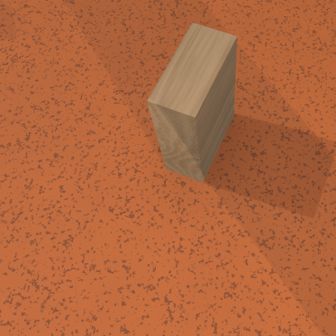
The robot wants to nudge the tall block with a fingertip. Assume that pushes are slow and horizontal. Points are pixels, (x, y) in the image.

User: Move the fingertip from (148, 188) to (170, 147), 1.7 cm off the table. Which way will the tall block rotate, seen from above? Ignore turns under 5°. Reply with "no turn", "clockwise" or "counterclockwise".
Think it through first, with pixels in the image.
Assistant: In the image, it goes mostly up.
The center of mass is at (197, 109). Projected to the push's height, it's at (199, 129).
The push's line passes left of the center of mass.
Pushing up, left of the center of mass, turns it clockwise.
Answer: clockwise
